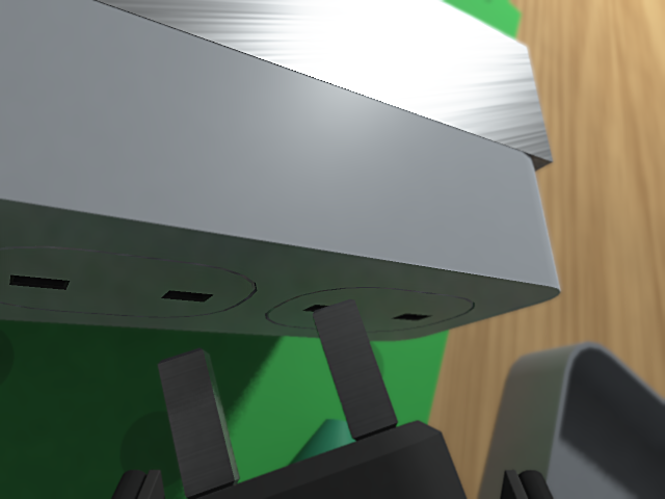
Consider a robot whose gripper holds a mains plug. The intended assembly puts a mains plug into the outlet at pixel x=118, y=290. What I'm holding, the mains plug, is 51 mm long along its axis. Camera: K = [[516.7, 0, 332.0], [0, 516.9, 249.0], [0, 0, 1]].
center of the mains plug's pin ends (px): (259, 331)
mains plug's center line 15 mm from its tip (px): (289, 437)
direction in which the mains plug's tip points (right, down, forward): [-0.32, -0.89, 0.34]
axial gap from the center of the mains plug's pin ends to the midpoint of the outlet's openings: 0.0091 m
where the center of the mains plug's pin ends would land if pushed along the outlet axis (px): (258, 270)
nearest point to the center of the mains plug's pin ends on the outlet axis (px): (113, 347)
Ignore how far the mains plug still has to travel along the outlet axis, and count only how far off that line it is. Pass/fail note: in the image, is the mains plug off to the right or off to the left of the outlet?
Off to the right
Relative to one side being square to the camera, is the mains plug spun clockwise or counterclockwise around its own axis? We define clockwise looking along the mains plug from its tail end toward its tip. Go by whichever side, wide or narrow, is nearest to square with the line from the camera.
counterclockwise
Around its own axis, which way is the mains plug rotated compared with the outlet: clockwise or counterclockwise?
counterclockwise
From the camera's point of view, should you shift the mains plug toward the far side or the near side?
The far side
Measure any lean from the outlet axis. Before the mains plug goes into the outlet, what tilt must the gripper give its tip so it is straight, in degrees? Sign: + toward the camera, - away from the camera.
+4°
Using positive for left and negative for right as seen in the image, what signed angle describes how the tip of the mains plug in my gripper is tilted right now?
15°
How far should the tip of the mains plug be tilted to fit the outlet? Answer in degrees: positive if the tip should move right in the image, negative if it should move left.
+15°
